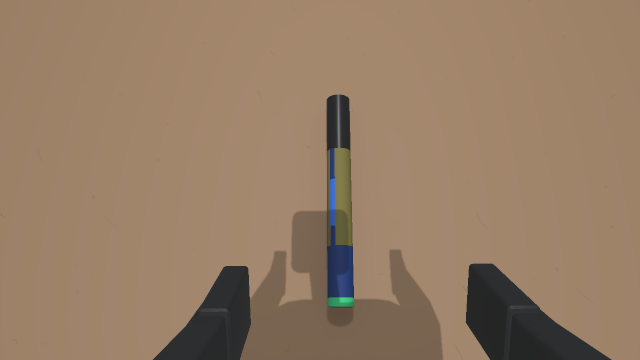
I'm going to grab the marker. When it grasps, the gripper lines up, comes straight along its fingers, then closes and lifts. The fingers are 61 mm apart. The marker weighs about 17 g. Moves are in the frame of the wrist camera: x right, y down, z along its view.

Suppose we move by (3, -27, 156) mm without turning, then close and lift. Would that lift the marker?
Yes.

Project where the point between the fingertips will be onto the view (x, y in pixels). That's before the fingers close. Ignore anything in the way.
(341, 188)

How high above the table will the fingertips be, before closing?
8 mm
